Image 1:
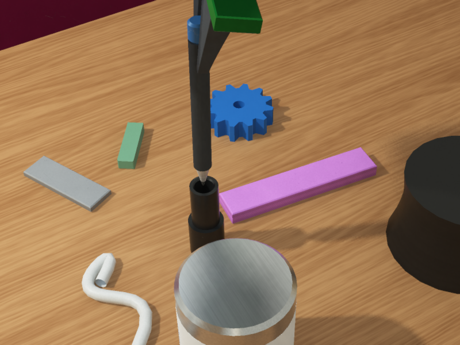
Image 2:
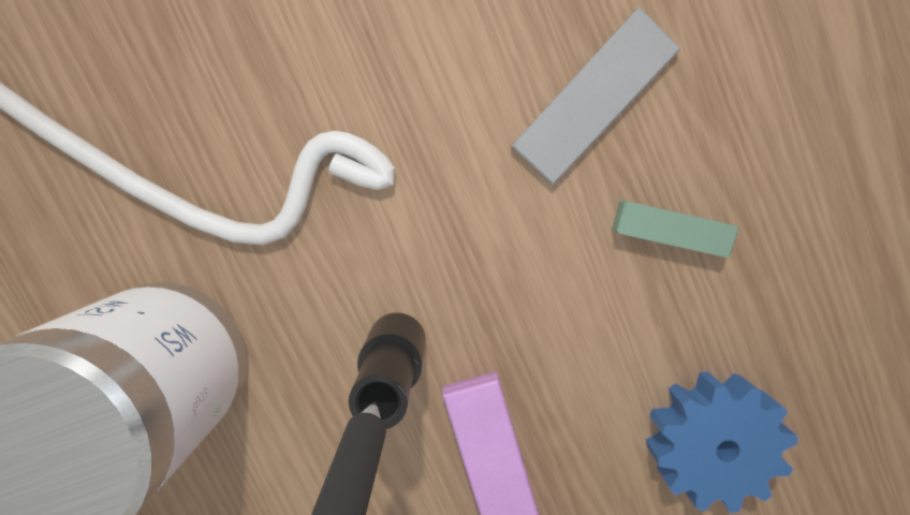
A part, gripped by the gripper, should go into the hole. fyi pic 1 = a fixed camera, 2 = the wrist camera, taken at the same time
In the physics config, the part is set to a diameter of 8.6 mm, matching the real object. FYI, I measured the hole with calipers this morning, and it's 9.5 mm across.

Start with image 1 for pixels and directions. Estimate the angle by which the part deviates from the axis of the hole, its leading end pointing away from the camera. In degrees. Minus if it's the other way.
0

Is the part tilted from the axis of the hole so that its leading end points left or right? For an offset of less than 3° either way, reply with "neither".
neither

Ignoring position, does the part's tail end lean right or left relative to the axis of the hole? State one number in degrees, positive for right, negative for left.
1

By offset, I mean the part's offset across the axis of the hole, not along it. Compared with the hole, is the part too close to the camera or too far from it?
Too close

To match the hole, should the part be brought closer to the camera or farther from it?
Farther
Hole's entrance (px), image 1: [203, 185]
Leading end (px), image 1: [203, 184]
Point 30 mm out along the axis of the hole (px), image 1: [200, 138]
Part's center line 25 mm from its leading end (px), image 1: [201, 145]
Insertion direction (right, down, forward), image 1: [0.02, 0.72, 0.69]
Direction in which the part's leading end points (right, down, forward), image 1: [0.00, 0.72, 0.69]
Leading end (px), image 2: [374, 403]
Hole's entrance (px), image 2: [378, 402]
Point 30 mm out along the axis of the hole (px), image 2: [356, 473]
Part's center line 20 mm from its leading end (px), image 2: [360, 448]
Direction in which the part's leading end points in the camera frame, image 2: [0.02, -0.19, 0.98]
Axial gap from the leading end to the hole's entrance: 1 mm
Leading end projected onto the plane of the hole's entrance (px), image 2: [375, 401]
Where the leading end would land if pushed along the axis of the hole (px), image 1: [203, 186]
